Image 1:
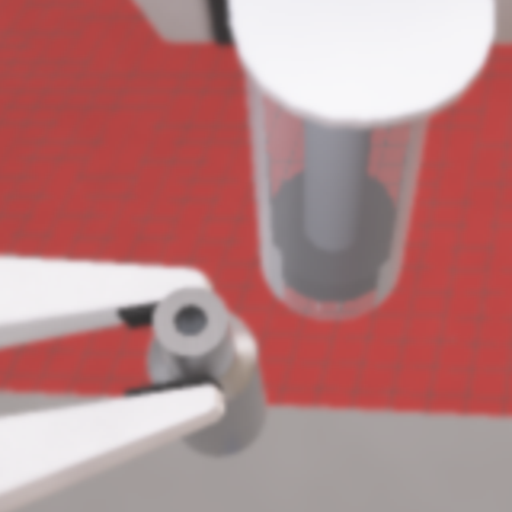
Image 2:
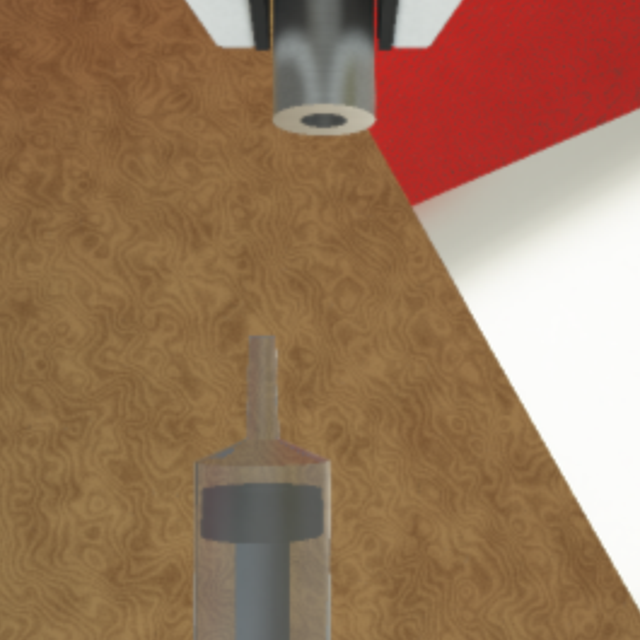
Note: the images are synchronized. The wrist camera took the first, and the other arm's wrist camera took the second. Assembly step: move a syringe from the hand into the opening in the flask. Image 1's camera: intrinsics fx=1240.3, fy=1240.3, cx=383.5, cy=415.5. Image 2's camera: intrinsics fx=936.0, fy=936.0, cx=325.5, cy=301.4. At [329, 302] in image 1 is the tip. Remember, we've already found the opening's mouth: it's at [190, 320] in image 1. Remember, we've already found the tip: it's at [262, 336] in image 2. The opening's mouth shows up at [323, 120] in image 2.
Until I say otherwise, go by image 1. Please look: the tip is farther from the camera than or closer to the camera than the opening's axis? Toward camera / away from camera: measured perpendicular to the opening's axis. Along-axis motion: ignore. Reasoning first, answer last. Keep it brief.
Image 1: tip at [329, 302], opening at [190, 320]
Image 2: tip at [262, 336], opening at [323, 120]
Let g be the gap along the axis, d the offset away from image 1's camera, and s the offset to the right in image 1
s ≈ 21.5 mm
In image 1 it looks -3.3 mm out along the axis: 0.36 g + 0.92 d - 0.14 s = -3.3
In image 2 it looks 29.4 mm out along the axis: 0.95 g - 0.01 d + 0.3 s = 29.4
Solving: g = 24.1 mm, d = -9.7 mm
=> Closer
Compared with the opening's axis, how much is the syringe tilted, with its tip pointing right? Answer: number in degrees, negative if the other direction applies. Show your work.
Tip at [329, 302]
50 mm back along its center line: [337, 131]
If it were straight, that would be at [328, 135]
The difference has a component of 9.4 px right
At about 9.33 px/mm, that's 9.4 / 9.33 = 1.0 mm
Its tail end leans asin(1.0 / 50) = 1° that way, so its tip points left
=> -1
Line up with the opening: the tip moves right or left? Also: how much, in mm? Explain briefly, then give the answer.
Tip at [329, 302], opening at [190, 320]
Gap along the axis ≈ 23.9 mm
Pushed straight in, it lands at [329, 354]
Its miss has a component of 131.5 px right
Scale that way ≈ 6.11 px/mm
Offset = 131.5 / 6.11 = 21.5 mm
=> Left, 21.5 mm
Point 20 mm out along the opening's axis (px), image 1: [176, 274]
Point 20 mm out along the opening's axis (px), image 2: [323, 288]
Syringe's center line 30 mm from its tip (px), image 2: [262, 556]
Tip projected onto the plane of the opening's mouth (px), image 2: [263, 167]
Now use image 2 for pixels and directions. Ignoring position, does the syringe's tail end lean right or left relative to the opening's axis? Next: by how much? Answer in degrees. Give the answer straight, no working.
0 deg
